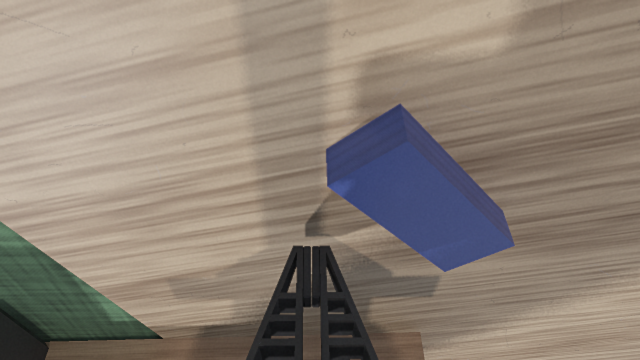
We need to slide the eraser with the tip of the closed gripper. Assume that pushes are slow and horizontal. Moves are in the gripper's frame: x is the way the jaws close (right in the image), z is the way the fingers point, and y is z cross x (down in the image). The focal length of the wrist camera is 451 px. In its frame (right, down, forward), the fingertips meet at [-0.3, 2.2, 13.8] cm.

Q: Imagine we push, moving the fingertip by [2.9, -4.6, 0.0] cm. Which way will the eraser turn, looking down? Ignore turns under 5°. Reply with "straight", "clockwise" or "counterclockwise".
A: clockwise

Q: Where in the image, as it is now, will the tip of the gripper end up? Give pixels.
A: [436, 143]
